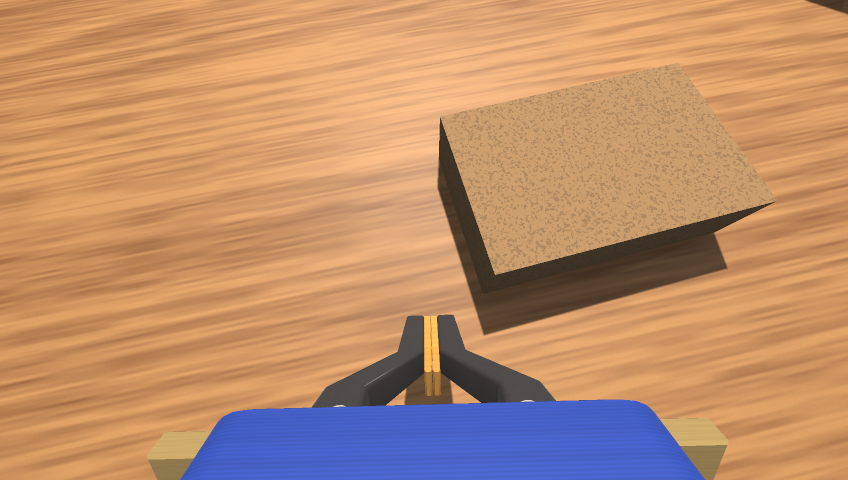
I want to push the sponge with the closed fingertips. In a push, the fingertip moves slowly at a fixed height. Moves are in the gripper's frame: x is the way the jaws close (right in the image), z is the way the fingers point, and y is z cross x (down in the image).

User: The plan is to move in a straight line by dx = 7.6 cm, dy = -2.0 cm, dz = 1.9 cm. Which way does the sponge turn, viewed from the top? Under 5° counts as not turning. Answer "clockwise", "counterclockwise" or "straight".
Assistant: straight

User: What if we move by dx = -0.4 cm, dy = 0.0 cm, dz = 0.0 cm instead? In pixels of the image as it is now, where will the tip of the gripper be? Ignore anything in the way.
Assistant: (420, 327)
